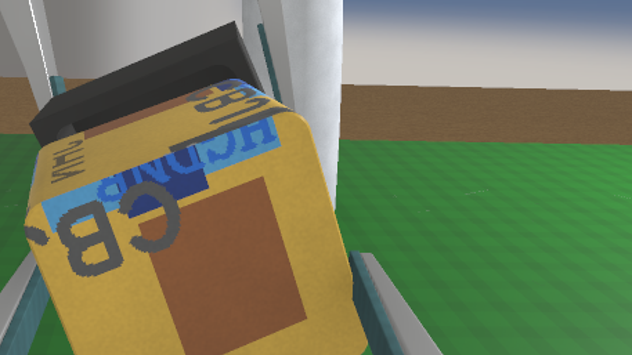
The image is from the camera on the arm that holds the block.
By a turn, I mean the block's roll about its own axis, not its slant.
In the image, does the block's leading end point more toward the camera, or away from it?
Away

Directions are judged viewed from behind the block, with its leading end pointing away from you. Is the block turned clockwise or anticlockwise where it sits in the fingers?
Anticlockwise

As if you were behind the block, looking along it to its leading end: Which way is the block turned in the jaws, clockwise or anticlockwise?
Anticlockwise
